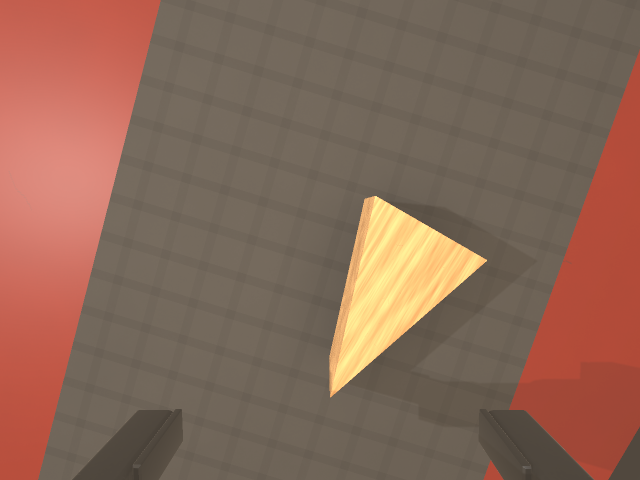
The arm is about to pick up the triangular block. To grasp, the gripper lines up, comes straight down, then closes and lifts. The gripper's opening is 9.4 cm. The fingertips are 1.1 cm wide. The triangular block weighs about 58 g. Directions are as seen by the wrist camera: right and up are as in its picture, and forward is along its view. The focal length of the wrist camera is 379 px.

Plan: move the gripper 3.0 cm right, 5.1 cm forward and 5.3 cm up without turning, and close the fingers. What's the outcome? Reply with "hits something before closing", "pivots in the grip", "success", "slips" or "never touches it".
success

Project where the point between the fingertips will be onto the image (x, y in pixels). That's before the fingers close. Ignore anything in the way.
(393, 252)

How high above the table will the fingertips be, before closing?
2.7 cm
